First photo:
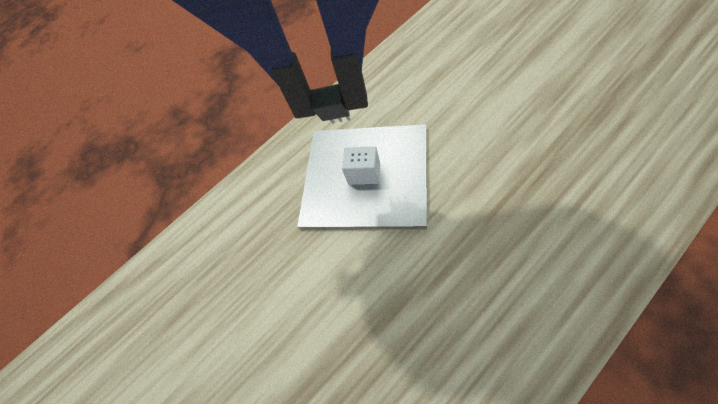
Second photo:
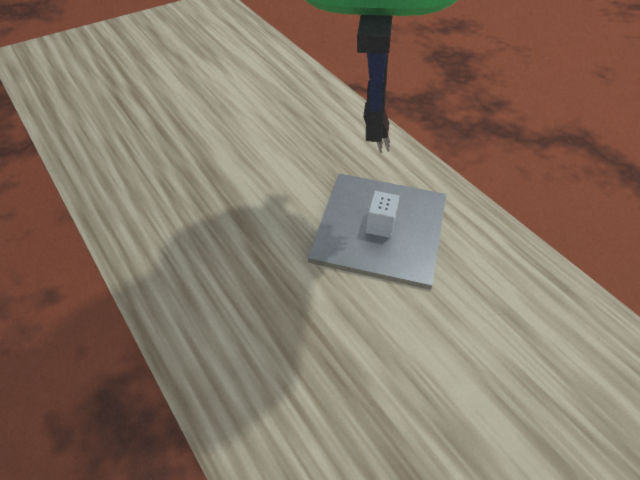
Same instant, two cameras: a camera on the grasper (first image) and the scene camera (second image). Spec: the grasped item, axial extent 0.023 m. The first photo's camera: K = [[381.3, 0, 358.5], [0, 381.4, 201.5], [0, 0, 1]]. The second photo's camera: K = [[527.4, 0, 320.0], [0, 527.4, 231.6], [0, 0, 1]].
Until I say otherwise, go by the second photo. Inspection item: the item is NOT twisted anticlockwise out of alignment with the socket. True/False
False
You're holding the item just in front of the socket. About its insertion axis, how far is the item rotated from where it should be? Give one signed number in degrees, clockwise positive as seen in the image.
-7.5°
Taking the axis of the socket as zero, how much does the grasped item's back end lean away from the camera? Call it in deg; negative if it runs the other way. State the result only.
2.3
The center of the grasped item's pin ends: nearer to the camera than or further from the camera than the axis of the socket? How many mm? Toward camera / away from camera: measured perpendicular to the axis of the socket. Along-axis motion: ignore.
1.3 mm further
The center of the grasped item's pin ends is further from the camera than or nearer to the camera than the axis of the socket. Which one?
Further
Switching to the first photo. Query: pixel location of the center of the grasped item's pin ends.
(340, 117)
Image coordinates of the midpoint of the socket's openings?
(359, 157)
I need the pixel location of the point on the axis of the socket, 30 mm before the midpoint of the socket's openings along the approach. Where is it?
(346, 118)
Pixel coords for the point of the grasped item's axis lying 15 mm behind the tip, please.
(331, 104)
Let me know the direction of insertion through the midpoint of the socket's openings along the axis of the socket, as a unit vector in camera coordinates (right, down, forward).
[0.18, 0.47, 0.86]
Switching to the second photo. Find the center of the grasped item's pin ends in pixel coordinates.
(385, 147)
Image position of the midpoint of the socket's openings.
(384, 203)
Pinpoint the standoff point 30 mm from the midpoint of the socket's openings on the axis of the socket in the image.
(391, 159)
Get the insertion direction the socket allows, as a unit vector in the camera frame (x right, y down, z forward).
[-0.02, 0.67, 0.75]
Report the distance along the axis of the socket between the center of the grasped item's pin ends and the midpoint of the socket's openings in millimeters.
35.5 mm
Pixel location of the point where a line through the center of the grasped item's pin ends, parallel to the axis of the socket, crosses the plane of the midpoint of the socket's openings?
(377, 200)
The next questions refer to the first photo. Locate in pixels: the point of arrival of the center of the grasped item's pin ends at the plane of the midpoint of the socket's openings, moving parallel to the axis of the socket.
(356, 163)
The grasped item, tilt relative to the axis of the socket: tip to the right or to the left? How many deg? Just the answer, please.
7.4° right
